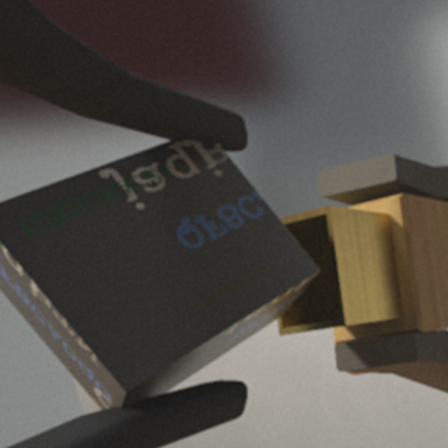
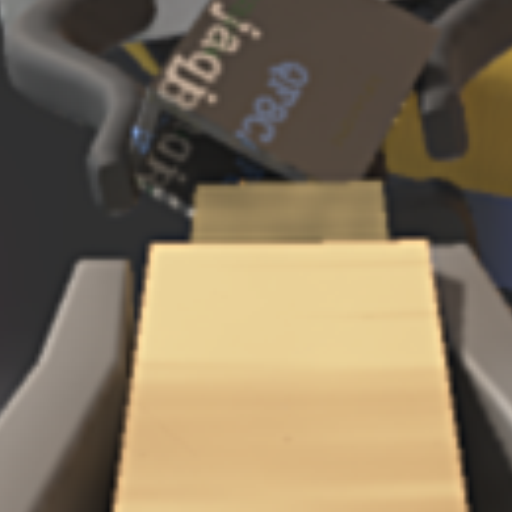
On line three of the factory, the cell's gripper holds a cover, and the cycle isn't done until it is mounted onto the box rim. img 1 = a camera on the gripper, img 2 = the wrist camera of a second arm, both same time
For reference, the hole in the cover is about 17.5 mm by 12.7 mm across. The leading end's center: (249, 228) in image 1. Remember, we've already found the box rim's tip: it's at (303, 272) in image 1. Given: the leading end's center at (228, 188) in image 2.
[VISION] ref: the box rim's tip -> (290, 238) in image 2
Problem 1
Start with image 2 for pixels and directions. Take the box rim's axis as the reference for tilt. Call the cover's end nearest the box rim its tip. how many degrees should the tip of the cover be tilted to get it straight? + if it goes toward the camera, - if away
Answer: +23.1°
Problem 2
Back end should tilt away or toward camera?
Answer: away
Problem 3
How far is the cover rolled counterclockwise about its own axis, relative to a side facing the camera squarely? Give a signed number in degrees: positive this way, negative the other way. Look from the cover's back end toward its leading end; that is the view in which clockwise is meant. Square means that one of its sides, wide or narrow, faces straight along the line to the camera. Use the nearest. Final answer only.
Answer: -5.2
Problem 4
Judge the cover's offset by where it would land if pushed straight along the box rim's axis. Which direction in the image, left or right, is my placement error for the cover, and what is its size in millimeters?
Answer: Left, 5.8 mm
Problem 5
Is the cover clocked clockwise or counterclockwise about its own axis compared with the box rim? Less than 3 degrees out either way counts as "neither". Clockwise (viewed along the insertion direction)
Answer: counterclockwise
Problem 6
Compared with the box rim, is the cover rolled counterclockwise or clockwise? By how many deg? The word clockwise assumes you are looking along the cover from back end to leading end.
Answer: counterclockwise, 21.3 degrees
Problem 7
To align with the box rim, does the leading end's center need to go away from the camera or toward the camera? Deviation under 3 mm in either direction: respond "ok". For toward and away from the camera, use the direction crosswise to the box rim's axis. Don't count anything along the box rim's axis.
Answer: ok
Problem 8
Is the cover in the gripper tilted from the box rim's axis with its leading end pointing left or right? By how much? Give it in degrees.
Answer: left, 24.6 degrees
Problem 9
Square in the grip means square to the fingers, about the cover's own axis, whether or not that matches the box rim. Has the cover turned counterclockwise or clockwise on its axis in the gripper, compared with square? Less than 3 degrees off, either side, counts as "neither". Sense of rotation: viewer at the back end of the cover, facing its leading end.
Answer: counterclockwise
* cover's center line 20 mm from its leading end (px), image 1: (84, 313)
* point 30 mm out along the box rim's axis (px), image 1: (72, 275)
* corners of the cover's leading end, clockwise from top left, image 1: (207, 127), (321, 269), (284, 314), (186, 194)
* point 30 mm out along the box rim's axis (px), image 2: (289, 92)
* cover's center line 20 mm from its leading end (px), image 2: (316, 48)
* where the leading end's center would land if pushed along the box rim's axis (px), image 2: (225, 231)
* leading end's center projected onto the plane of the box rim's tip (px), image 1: (293, 232)
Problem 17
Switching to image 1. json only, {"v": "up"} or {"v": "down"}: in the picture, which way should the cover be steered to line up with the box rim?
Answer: {"v": "down"}
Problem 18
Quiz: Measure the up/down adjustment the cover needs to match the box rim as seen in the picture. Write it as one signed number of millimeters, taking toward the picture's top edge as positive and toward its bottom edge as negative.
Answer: -5.5 mm
